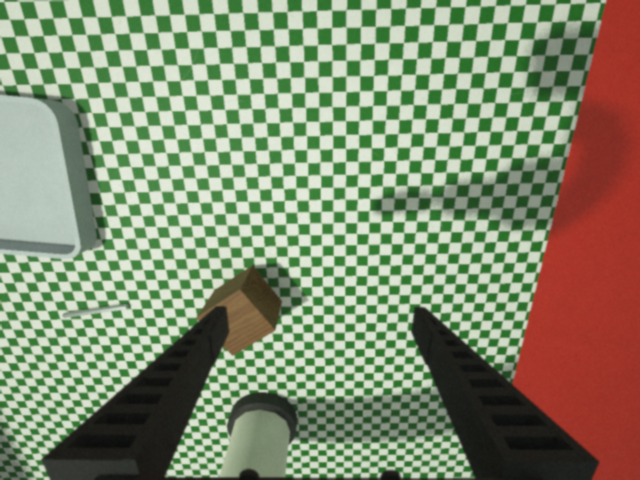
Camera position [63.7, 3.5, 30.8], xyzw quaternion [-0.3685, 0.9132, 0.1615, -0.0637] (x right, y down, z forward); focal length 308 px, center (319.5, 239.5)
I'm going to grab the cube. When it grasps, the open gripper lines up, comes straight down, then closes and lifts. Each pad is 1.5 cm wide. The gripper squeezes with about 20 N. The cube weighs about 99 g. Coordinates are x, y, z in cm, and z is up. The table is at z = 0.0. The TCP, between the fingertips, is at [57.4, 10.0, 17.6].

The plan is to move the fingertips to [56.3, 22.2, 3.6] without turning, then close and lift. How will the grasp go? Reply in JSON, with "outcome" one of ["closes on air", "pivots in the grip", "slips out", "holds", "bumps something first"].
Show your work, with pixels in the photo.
Open fingertips: [201, 318] and [291, 318]
Their height above the table: 3.6 cm
Way in: clear.
The fingers overlap it by 1.9 cm from their tips.
Width at the pads: 7.0 cm
Once gripped, the pads press on it about 10° from head-on.
Weight: about 99 g
Center of mass: [242, 308], 0.8 cm horizontally from the middle of where it's gripped
The pads can hold that.
Answer: {"outcome": "holds"}

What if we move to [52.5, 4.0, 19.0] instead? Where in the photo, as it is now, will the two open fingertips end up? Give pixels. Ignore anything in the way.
[388, 319] and [595, 319]

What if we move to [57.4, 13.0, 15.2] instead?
[208, 326] and [364, 327]
